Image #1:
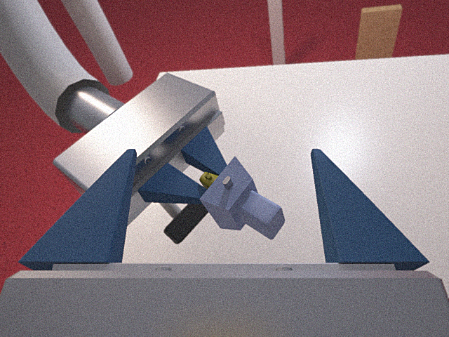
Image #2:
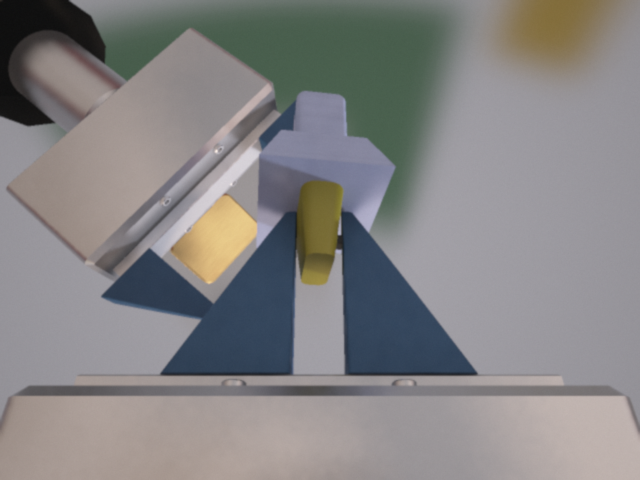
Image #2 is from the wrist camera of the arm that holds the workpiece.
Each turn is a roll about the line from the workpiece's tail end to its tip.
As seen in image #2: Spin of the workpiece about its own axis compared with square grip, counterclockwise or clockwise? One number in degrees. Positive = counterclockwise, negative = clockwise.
-7.5
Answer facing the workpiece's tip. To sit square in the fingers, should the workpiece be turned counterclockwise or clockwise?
clockwise
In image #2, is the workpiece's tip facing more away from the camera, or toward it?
away
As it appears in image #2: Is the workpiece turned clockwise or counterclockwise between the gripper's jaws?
clockwise
